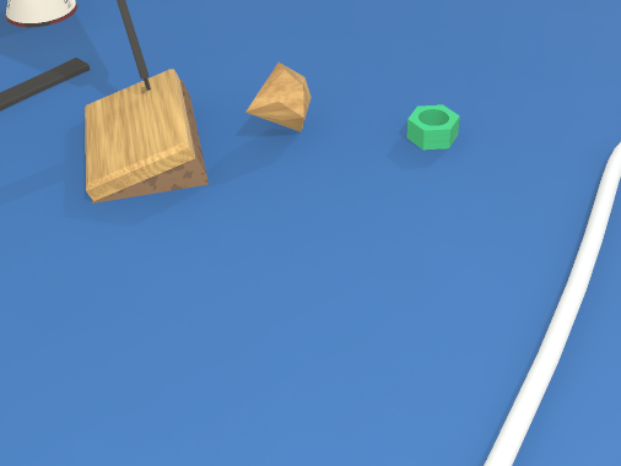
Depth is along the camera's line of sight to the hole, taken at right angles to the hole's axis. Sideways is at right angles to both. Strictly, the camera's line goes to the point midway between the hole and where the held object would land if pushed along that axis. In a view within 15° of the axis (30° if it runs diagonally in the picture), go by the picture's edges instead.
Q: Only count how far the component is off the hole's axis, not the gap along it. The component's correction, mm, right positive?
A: -1.7 mm
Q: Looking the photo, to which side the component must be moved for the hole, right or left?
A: Left
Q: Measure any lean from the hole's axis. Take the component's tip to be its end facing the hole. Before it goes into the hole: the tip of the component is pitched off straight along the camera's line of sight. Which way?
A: Toward the lens
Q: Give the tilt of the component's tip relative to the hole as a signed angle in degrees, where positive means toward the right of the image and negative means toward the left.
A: -12°
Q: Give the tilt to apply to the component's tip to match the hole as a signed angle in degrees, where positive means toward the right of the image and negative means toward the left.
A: +12°
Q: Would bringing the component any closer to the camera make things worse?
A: Yes
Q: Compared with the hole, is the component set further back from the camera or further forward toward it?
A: Further forward
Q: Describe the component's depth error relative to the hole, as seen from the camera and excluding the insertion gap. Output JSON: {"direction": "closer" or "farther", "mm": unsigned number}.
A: {"direction": "closer", "mm": 3.8}
